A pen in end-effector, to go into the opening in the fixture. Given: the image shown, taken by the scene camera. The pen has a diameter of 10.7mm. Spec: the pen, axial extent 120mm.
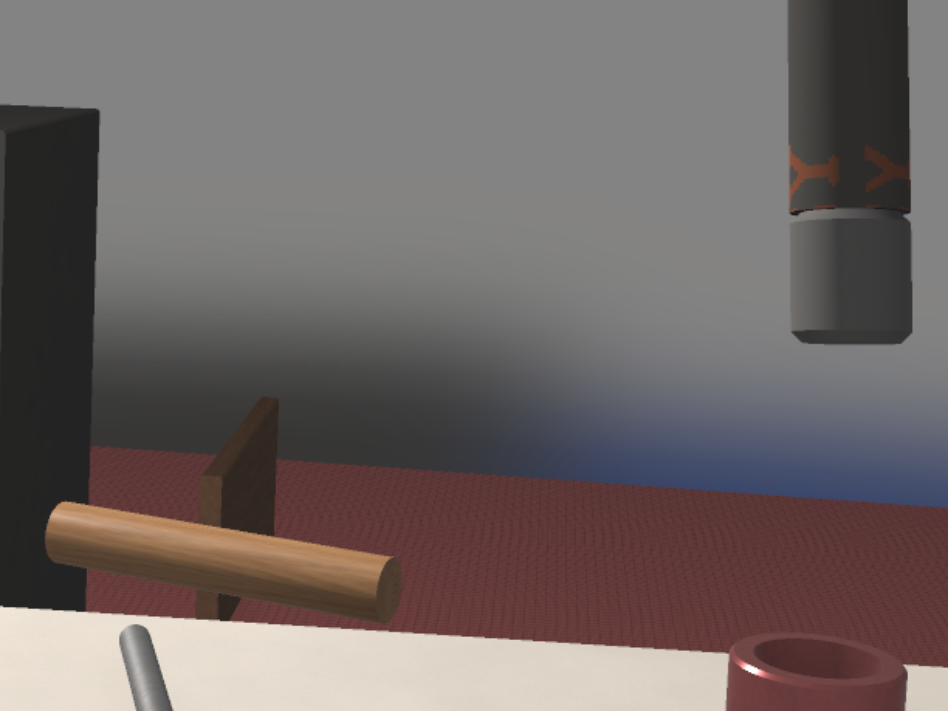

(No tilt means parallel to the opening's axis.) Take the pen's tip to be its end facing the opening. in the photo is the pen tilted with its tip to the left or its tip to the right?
right
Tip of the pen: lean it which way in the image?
Left
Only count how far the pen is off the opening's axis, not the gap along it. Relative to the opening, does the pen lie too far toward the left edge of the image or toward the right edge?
It lies too far toward the right edge.
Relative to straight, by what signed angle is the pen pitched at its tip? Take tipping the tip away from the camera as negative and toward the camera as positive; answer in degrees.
+11°
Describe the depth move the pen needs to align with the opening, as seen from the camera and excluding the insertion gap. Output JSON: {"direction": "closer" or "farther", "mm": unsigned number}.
{"direction": "farther", "mm": 0.8}
